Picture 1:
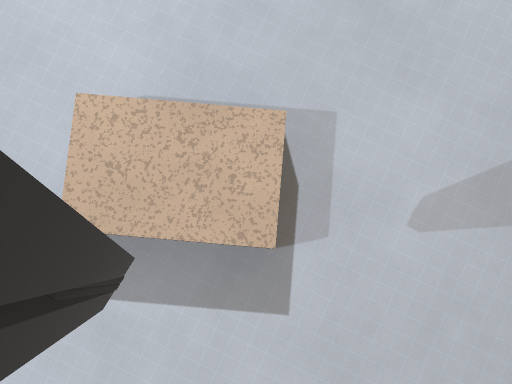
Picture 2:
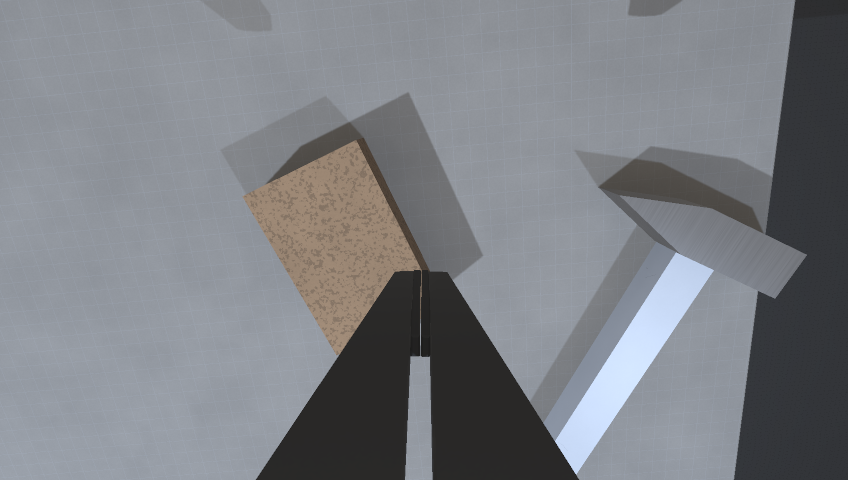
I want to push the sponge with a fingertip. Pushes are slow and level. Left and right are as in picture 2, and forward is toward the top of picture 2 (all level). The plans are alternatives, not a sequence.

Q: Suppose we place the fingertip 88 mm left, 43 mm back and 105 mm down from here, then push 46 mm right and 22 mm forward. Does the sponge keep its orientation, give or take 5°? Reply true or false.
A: true

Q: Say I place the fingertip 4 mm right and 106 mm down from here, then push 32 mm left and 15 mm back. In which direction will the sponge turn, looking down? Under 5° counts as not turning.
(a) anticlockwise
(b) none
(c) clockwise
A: b

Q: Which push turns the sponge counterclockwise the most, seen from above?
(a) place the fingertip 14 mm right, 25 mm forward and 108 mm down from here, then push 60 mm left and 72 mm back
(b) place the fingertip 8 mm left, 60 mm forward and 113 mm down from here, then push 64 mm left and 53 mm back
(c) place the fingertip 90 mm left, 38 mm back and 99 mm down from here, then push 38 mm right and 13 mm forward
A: (b)

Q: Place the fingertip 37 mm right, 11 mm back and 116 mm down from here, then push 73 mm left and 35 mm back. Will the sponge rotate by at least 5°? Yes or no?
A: Yes

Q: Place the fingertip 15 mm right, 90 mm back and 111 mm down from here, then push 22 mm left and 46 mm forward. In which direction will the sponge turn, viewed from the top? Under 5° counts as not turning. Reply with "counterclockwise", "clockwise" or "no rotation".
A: counterclockwise

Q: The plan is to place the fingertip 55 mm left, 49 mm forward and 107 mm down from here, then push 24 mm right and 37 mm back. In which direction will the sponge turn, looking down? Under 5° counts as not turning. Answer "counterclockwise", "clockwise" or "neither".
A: clockwise

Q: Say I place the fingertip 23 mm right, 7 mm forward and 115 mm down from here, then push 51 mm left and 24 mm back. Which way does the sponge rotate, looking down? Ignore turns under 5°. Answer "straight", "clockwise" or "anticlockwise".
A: straight

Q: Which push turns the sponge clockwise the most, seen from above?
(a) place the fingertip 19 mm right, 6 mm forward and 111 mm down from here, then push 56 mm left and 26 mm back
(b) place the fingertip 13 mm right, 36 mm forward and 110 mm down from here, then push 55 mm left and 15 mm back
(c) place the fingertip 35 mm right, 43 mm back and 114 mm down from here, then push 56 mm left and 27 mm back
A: (c)
